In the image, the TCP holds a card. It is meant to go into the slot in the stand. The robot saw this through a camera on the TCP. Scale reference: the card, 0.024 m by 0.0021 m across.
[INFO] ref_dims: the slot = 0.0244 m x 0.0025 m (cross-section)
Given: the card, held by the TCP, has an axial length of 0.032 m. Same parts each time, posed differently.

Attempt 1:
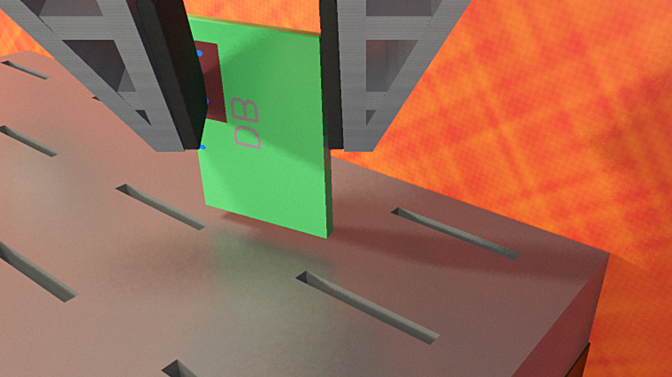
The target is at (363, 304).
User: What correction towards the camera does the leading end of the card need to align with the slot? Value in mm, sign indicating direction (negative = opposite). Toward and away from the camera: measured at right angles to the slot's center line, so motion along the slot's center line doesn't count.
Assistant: 21
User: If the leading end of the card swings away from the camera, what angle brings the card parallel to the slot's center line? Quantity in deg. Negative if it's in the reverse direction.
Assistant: 0
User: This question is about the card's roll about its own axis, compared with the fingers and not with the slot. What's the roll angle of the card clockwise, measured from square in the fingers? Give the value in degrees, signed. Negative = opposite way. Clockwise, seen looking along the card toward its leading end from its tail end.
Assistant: 27
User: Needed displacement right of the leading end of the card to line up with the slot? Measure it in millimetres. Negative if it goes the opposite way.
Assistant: 14
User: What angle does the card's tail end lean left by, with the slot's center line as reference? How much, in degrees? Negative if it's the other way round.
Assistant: 0
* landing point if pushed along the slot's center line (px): (268, 233)

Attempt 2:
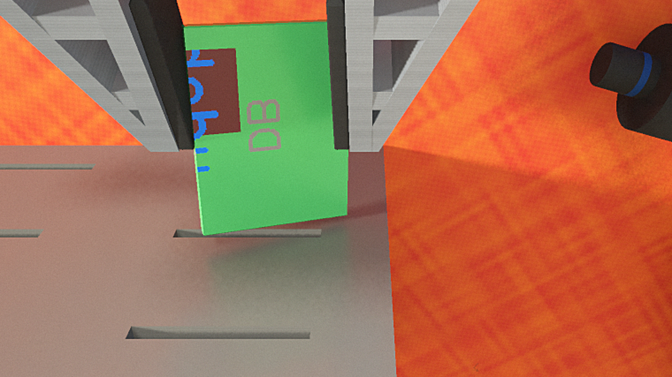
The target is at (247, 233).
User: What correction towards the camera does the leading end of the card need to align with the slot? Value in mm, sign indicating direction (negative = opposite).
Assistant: -1
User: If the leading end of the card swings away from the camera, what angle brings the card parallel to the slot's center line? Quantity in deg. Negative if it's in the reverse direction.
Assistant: 5
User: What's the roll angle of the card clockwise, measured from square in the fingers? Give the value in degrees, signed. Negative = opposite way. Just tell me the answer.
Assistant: -22
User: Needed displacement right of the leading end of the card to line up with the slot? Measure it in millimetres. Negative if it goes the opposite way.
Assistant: -5
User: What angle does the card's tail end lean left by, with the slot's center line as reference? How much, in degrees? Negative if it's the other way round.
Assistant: -3
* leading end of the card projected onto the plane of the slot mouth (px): (277, 233)

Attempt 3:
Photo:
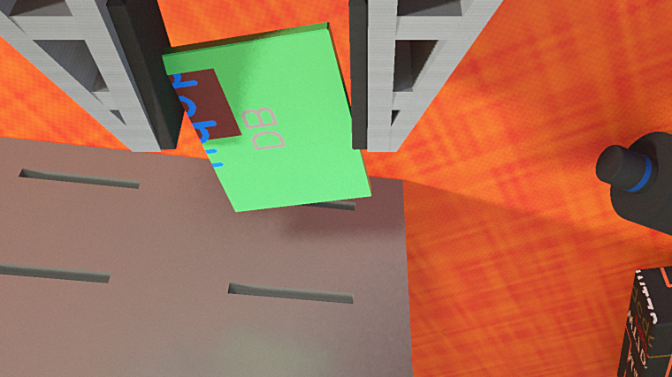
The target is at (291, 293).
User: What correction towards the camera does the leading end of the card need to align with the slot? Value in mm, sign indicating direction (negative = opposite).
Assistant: 3
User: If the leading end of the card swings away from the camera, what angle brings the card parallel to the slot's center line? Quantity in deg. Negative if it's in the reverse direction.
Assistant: 1
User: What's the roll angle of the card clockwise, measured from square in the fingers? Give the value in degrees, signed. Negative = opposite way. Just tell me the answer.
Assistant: 1
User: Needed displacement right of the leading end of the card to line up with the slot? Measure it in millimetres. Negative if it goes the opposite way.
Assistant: 0
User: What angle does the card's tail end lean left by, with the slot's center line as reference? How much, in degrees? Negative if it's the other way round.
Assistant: 19
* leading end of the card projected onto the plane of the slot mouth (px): (294, 279)
